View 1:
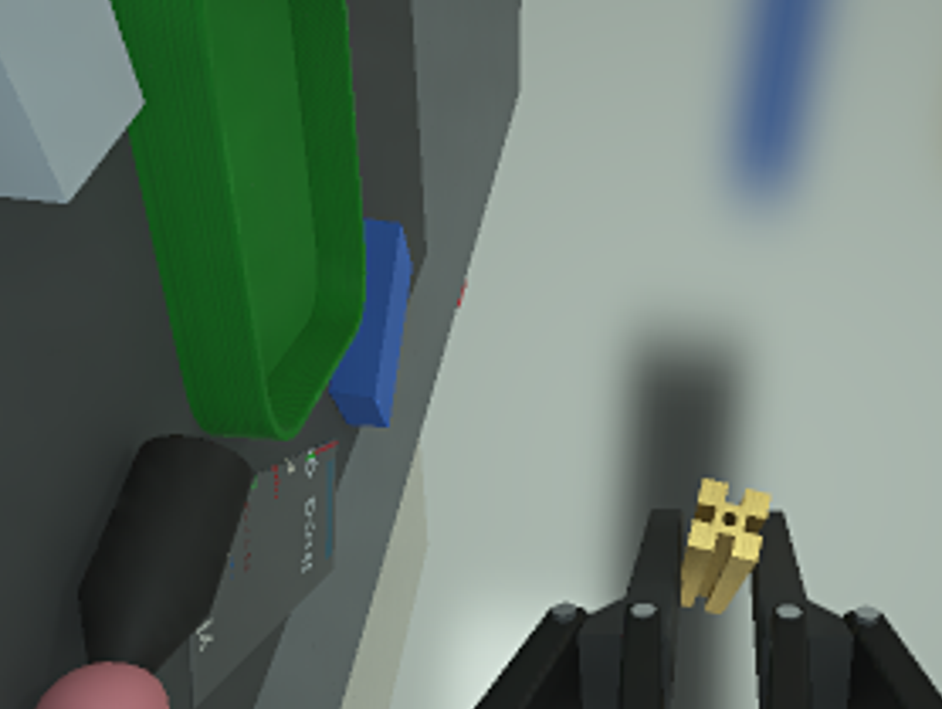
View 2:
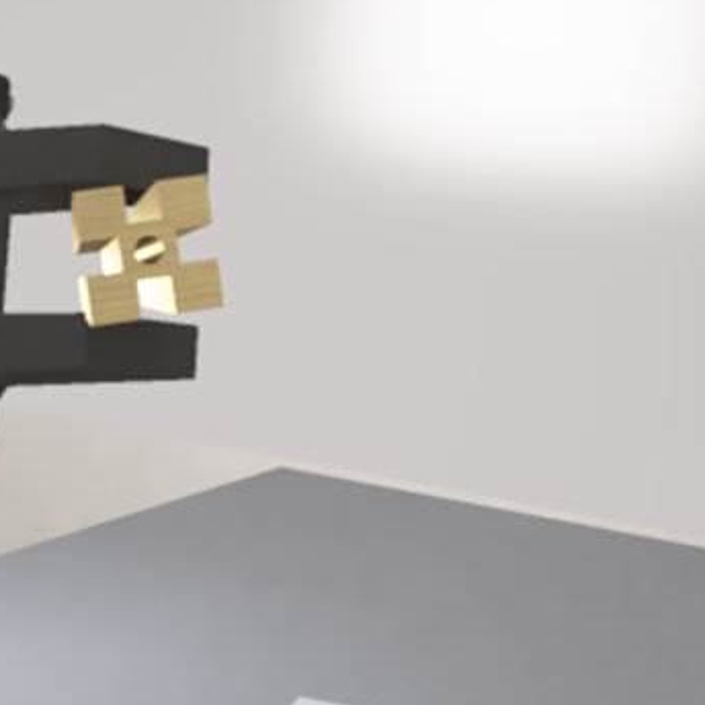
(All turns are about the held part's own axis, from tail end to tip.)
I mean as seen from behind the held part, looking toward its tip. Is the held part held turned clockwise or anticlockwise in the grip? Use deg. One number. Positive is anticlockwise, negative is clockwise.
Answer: -12

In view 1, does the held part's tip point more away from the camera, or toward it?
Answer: away

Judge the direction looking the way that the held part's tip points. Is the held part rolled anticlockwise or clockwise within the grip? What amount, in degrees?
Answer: 12 degrees clockwise

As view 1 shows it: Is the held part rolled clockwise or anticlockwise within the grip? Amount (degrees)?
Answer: 12 degrees clockwise
